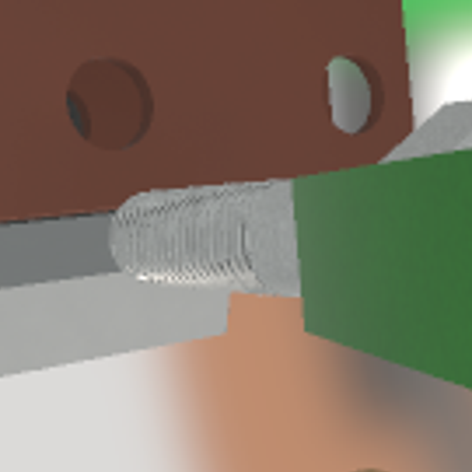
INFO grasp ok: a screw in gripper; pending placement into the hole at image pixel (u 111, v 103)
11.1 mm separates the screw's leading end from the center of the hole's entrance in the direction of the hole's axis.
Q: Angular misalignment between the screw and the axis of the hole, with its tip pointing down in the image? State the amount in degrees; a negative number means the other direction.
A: -1
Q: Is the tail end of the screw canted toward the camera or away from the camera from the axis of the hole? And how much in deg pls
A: Toward, 1 deg
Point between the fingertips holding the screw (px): (425, 235)
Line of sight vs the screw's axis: 26 deg
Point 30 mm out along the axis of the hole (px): (194, 75)
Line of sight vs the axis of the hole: 27 deg
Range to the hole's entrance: 17.9 cm
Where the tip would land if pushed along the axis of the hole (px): (121, 239)
